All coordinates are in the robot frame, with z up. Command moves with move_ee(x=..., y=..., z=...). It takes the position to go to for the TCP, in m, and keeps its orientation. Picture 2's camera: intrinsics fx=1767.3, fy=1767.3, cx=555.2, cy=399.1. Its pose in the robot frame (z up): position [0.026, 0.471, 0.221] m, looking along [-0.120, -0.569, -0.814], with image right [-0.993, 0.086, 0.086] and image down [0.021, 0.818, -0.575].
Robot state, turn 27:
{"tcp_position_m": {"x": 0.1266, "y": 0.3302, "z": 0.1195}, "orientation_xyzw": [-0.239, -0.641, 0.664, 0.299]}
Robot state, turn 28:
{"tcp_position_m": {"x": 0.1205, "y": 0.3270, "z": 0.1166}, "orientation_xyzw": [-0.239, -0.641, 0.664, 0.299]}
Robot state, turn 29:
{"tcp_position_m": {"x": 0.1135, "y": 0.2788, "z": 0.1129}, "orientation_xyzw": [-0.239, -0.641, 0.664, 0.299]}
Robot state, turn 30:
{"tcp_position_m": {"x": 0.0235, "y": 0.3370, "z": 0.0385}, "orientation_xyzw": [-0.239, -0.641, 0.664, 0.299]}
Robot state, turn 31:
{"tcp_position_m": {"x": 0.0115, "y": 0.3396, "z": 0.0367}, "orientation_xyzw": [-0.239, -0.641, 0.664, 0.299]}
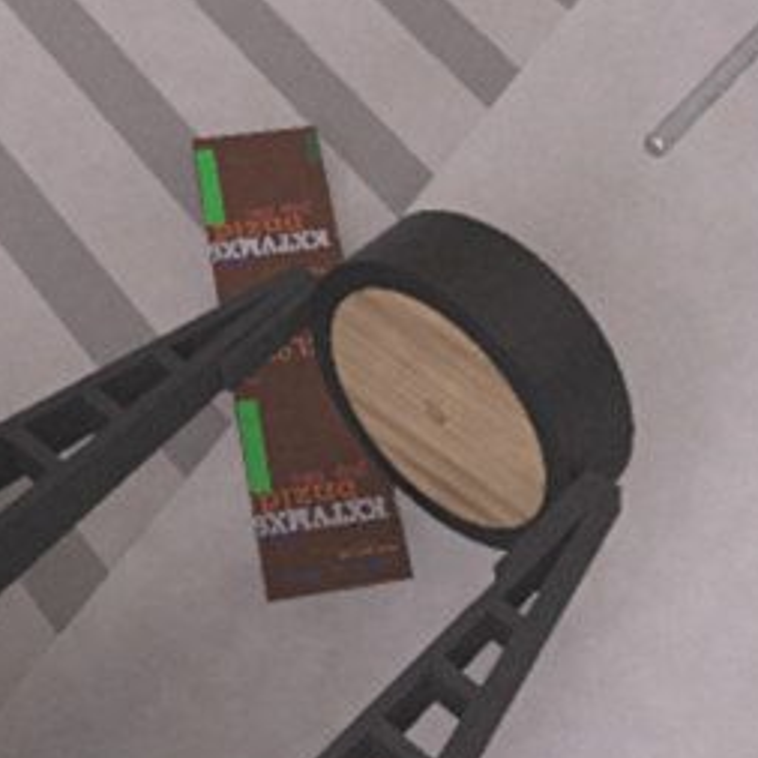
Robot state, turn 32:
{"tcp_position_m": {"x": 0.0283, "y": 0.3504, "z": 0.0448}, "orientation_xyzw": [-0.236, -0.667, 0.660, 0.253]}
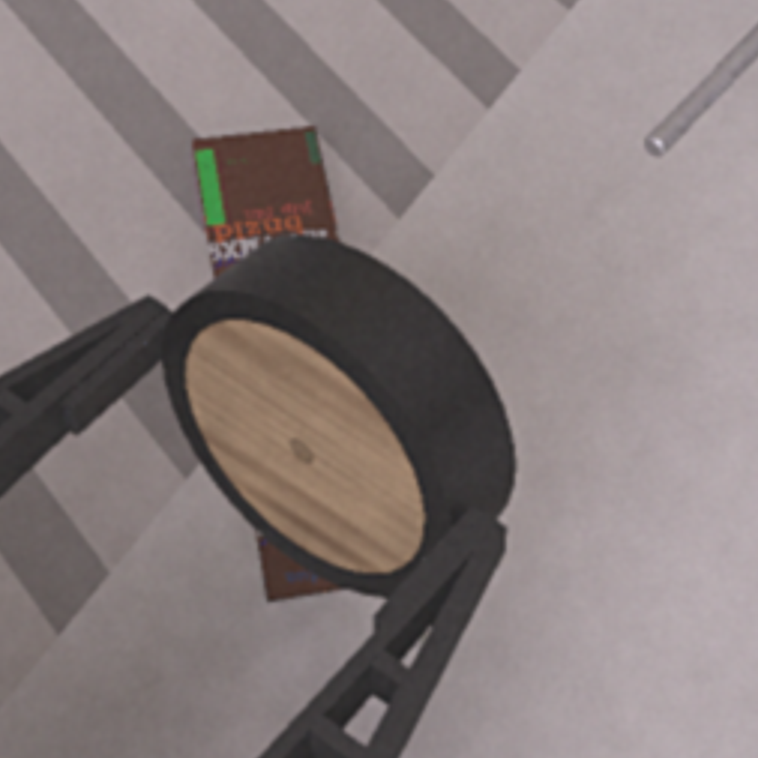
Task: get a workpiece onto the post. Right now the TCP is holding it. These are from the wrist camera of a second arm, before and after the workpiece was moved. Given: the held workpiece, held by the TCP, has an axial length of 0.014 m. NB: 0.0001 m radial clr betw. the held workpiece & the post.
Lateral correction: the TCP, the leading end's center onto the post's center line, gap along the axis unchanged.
move_ee(x=0.0250, y=0.3532, z=0.0445)
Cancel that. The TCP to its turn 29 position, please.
move_ee(x=0.1135, y=0.2788, z=0.1129)
